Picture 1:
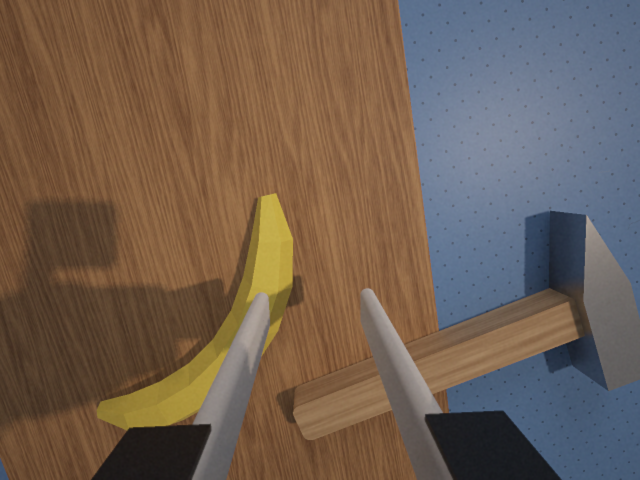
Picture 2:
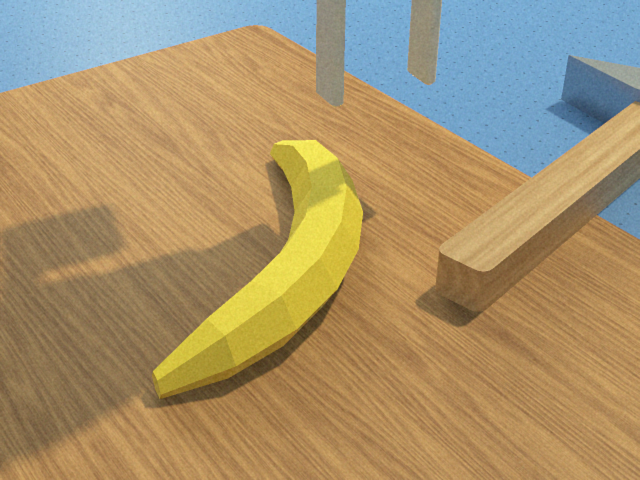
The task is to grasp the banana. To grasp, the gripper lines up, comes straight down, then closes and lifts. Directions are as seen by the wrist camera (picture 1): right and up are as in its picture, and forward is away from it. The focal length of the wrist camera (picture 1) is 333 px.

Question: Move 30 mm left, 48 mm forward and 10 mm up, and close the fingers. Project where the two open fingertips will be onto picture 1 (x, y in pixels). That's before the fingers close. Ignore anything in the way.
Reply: (232, 278) and (301, 275)

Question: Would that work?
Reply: Yes
